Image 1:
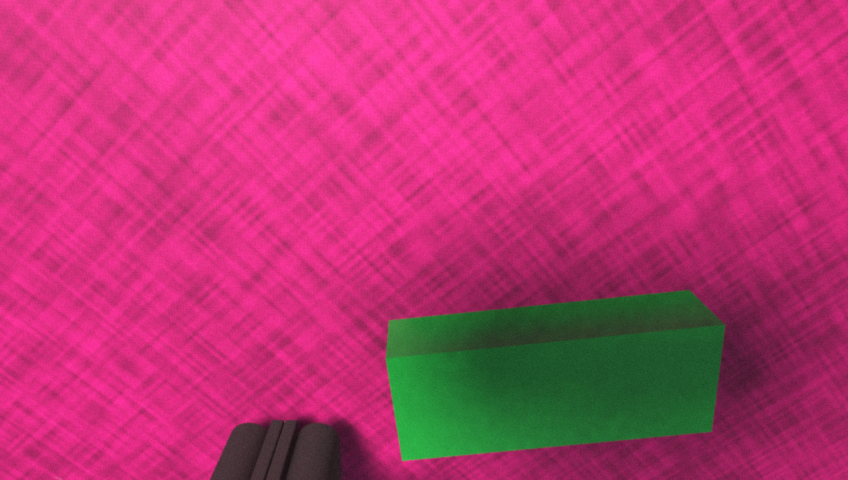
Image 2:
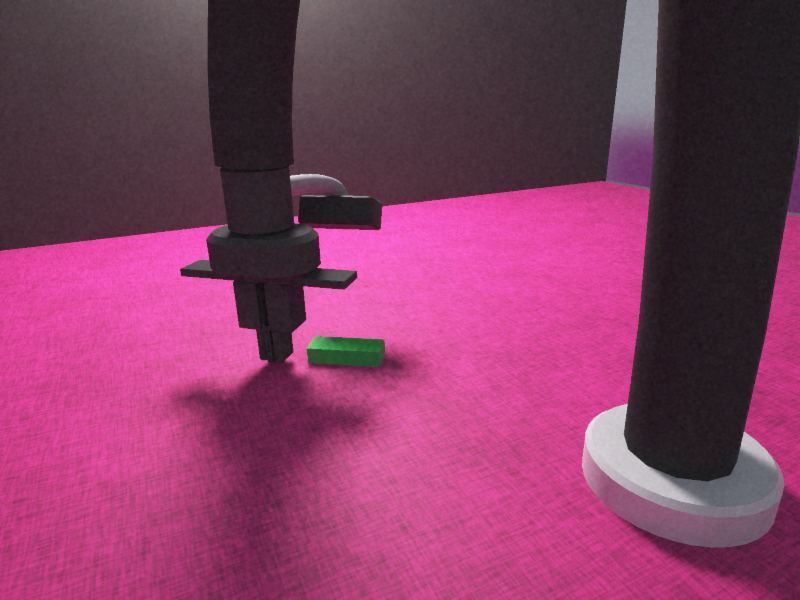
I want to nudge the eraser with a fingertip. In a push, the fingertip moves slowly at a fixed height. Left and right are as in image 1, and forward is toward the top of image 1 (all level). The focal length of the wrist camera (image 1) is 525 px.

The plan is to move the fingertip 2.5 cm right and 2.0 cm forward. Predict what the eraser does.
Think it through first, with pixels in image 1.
The push goes from (289, 459) to (417, 375).
In image 1, it goes mostly right.
The center of mass is at (546, 374).
The push's line passes above the center of mass.
Pushing right, above the center of mass, turns it clockwise.
Answer: It slides, and turns clockwise by about 15° (seen from above).

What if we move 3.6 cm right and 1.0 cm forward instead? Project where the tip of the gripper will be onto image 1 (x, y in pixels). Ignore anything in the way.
(474, 419)
